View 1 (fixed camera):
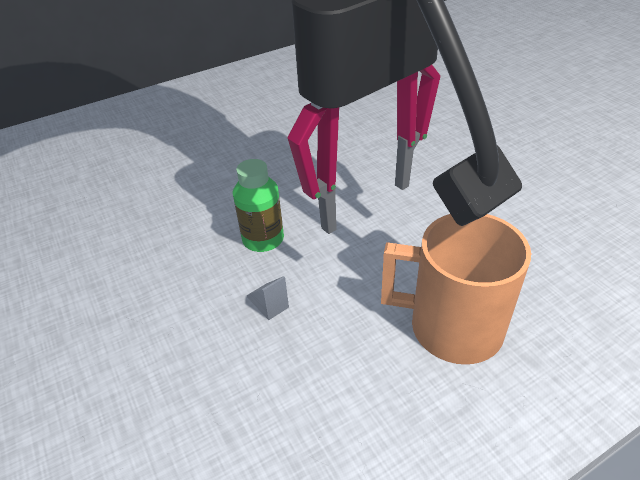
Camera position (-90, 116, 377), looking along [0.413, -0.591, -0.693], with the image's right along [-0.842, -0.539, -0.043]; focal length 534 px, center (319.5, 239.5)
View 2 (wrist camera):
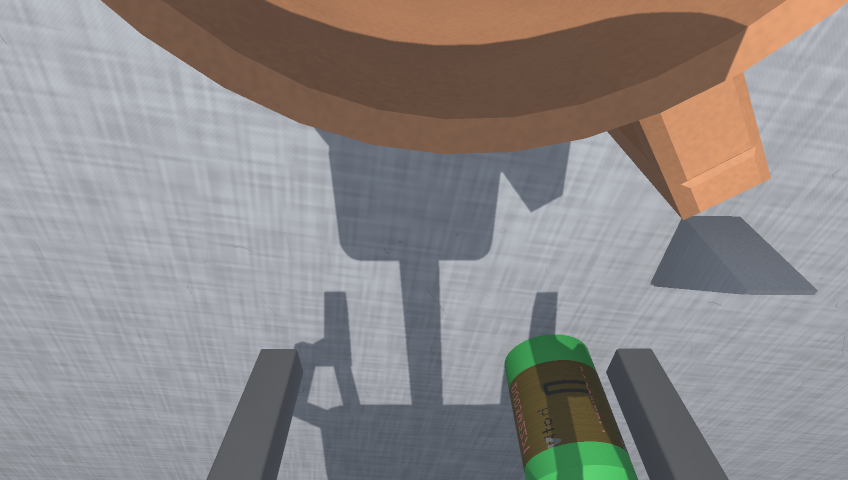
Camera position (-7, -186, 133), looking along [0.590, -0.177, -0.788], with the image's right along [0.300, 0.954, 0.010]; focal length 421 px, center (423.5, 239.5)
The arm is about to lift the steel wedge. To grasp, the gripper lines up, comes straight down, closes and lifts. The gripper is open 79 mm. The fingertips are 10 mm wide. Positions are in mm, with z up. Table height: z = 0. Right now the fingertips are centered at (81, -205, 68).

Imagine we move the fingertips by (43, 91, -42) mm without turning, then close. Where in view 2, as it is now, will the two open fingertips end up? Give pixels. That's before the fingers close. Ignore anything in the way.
(616, 283) and (836, 283)

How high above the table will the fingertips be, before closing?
26 mm

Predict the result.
It's held firmly, and lifts cleanly.

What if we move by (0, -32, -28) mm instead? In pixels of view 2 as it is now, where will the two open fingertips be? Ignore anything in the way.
(229, 307) and (477, 307)
